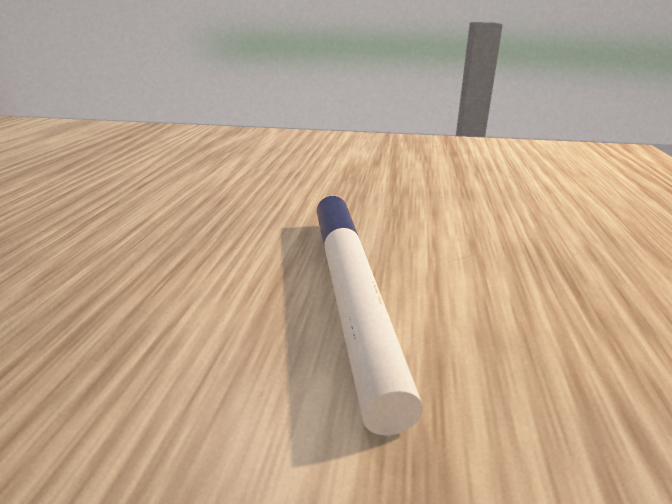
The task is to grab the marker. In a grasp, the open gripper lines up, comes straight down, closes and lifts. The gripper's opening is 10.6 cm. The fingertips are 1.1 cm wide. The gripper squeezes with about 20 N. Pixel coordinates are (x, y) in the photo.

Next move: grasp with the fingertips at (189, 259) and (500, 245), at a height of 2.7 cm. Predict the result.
The fingers miss it, and close on air.
